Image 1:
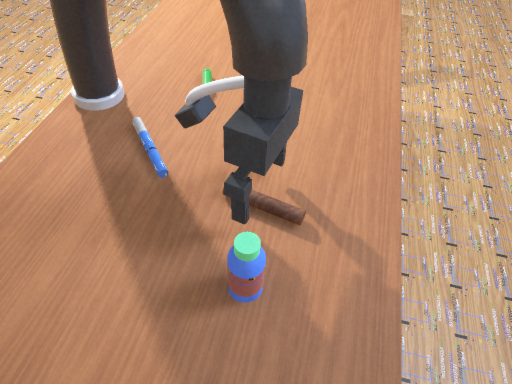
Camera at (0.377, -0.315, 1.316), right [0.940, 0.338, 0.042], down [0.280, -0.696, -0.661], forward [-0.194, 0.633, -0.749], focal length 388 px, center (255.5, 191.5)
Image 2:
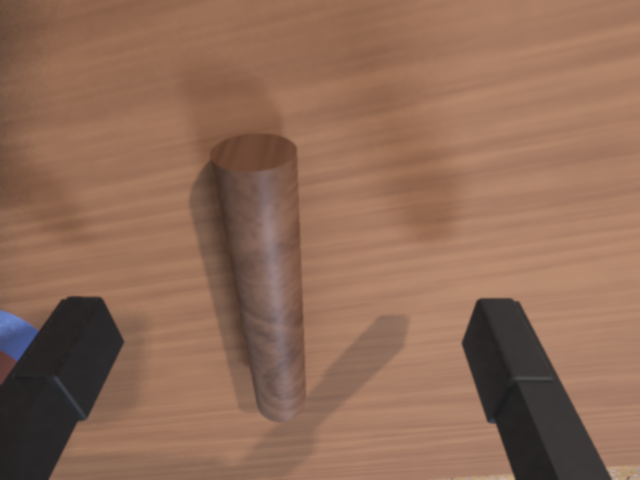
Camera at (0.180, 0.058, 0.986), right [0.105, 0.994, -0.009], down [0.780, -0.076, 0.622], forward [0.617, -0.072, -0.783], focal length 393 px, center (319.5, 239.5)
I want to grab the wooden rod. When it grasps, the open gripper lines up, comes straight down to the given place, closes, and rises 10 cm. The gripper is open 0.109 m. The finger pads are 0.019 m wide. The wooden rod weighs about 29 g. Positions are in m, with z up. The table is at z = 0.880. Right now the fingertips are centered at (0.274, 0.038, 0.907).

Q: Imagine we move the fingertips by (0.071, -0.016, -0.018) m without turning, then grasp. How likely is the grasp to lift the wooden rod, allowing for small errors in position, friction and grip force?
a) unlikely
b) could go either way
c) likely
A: c

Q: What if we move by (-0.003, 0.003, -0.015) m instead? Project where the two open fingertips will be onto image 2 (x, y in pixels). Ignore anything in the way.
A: (136, 279) and (464, 280)

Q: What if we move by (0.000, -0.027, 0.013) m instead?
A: (8, 361) and (385, 363)
